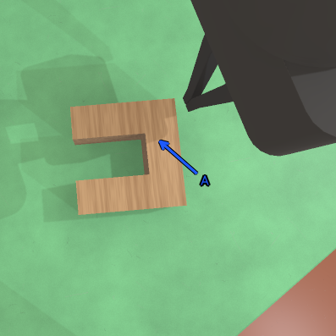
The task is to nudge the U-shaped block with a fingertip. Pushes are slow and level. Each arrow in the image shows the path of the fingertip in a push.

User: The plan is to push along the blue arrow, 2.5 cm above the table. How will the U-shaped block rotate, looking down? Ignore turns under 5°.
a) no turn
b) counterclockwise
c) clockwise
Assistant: b
